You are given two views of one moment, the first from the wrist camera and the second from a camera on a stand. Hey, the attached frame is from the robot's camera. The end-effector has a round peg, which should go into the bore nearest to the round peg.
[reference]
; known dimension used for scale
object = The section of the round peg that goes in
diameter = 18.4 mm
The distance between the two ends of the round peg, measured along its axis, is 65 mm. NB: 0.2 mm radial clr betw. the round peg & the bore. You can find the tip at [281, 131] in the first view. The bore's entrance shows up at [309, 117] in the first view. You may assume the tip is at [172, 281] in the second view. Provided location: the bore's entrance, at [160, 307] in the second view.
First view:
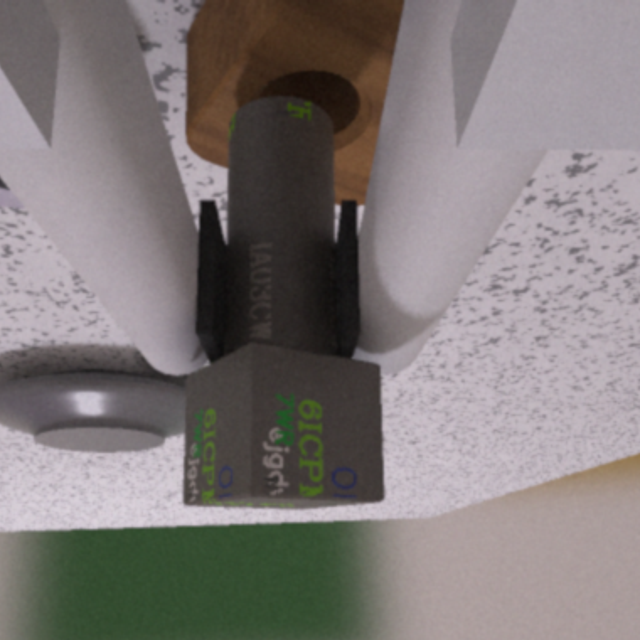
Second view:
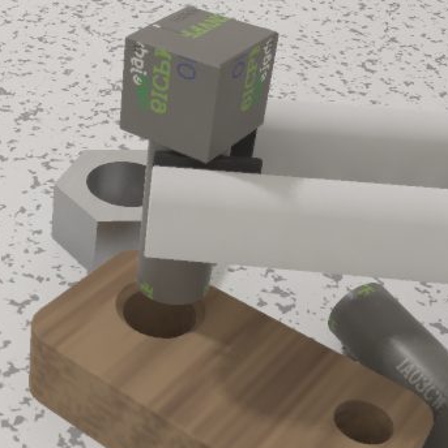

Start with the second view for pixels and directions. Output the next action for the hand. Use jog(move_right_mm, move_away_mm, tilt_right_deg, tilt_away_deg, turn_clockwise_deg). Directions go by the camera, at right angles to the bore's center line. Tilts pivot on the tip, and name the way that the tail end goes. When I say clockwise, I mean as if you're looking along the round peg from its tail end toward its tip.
jog(-2.0, -5.2, 2, -2, 0)
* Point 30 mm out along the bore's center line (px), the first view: [316, 269]
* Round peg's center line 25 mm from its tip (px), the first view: [280, 264]
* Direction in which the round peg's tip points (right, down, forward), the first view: [0.00, -0.98, 0.21]
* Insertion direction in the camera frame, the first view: [-0.04, -0.97, 0.25]
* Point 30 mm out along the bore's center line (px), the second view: [176, 209]
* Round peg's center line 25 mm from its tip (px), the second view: [182, 197]
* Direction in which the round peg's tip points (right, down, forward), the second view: [-0.01, 0.77, 0.64]
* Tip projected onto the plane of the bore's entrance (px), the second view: [170, 295]
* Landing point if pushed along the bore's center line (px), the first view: [280, 109]
